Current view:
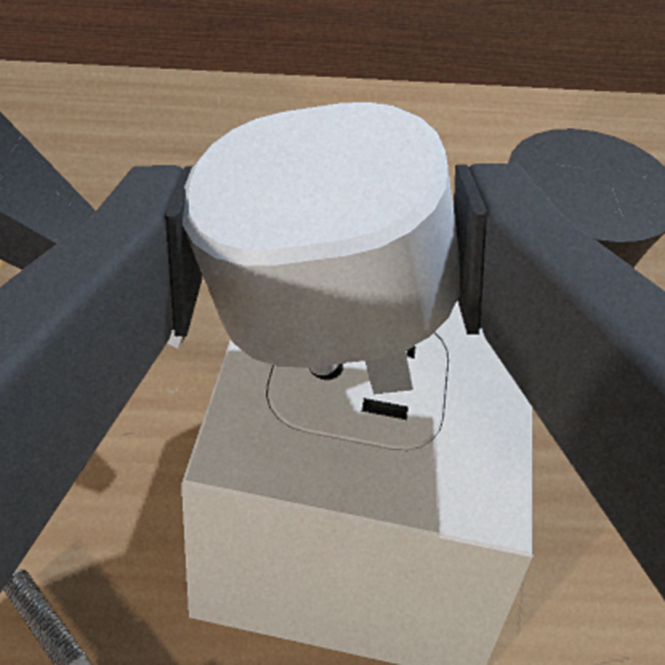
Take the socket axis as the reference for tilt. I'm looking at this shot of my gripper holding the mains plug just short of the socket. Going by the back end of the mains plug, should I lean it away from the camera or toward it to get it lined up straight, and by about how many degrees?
Away from the camera, 3°
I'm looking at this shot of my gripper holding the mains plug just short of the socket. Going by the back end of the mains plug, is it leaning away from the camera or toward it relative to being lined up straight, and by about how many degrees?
Toward the camera, 3°
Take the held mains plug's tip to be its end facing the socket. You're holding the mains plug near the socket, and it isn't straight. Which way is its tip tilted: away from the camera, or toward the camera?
away
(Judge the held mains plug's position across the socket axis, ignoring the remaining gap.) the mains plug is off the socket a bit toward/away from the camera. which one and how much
toward, 3.5 mm
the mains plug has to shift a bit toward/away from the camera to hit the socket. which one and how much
away, 3.5 mm
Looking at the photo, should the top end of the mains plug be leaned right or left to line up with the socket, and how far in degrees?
Right, 14°
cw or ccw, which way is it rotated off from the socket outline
ccw
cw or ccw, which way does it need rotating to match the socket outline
cw
